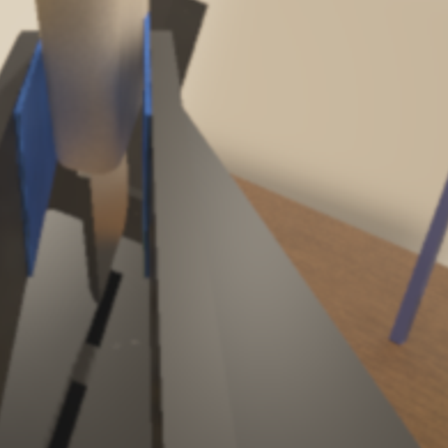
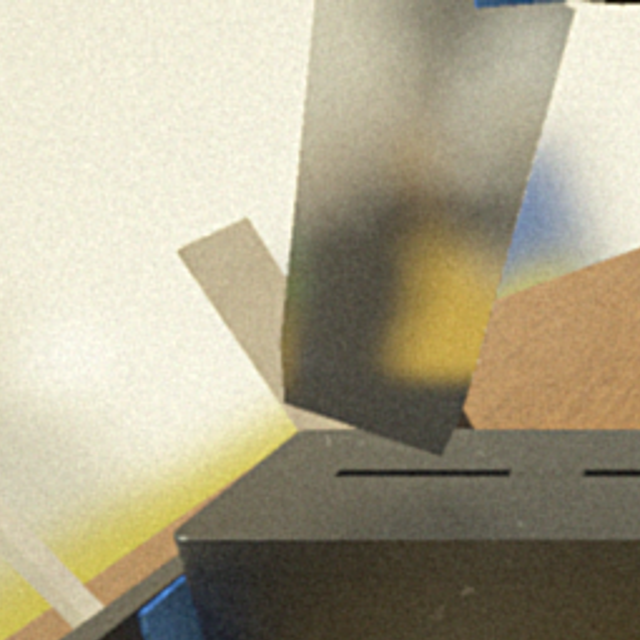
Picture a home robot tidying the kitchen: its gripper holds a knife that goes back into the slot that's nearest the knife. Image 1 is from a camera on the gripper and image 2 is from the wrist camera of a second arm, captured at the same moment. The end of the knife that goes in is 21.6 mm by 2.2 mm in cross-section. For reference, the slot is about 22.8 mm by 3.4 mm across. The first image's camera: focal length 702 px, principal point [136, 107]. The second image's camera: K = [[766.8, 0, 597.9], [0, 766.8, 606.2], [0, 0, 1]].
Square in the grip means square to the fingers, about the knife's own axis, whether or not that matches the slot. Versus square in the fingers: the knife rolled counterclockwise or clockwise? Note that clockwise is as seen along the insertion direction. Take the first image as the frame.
Clockwise
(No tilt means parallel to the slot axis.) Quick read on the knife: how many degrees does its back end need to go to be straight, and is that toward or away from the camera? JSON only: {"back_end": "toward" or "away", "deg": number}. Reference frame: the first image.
{"back_end": "away", "deg": 21.6}
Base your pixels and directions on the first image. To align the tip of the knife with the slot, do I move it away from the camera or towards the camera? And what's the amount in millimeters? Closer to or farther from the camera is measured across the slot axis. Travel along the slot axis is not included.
Towards, 6 mm
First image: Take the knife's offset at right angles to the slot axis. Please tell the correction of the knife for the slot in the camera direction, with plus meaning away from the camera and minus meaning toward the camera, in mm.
-6 mm
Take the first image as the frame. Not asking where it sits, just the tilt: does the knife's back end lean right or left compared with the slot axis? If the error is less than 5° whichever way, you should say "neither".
Left
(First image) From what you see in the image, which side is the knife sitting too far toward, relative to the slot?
The left
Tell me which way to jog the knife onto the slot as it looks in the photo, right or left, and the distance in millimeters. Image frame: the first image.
Right, 3 millimeters
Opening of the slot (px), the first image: [105, 305]
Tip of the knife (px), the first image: [110, 263]
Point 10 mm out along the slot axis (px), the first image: [118, 274]
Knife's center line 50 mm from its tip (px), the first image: [102, 119]
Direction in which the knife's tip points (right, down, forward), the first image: [0.00, 0.65, 0.76]
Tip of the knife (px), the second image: [365, 428]
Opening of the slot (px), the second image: [423, 472]
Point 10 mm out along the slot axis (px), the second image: [415, 395]
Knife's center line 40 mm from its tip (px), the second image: [436, 62]
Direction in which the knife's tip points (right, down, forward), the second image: [-0.35, 0.70, 0.63]
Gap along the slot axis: 6 mm
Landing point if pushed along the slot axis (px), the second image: [373, 478]
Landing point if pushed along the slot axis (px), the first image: [101, 283]
